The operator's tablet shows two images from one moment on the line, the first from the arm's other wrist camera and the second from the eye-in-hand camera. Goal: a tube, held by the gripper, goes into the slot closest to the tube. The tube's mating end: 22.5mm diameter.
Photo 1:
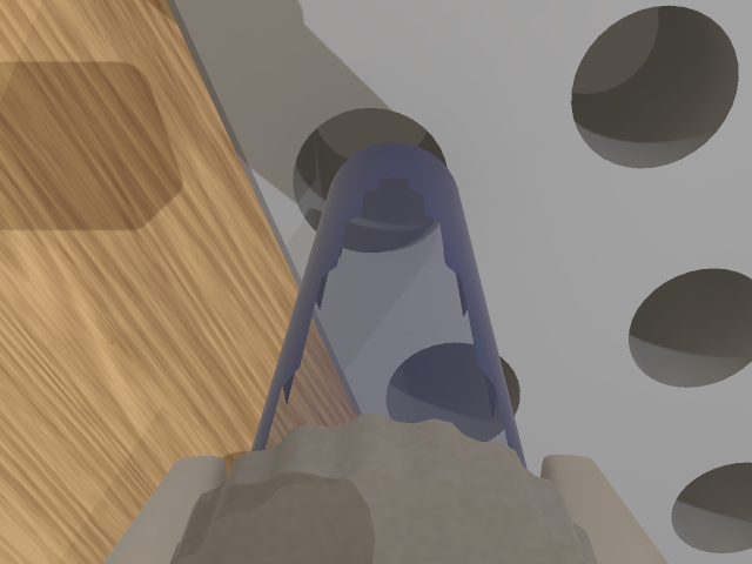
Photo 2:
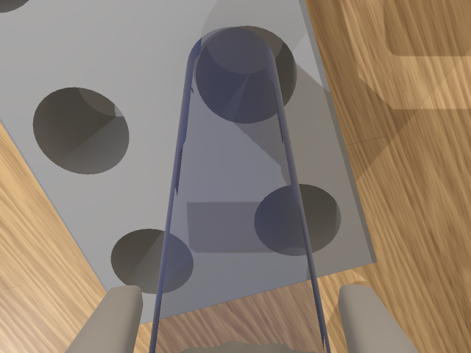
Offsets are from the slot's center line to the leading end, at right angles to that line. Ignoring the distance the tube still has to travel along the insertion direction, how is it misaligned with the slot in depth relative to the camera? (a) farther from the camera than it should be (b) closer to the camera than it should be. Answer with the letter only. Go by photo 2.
b

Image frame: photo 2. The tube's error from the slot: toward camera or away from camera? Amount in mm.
Toward camera, 3 mm.

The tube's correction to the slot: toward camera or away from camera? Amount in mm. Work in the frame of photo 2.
Away from camera, 3 mm.

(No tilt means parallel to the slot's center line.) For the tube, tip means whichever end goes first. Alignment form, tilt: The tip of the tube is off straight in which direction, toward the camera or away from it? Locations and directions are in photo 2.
The tip is off straight by 8° toward the camera.

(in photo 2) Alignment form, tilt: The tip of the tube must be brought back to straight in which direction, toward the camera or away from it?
The tip must be brought back 8° away from the camera.

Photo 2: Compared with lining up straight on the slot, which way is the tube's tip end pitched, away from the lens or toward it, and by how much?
Toward the lens, 8°

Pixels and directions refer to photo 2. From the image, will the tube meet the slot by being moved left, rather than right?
No

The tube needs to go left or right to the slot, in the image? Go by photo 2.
Right
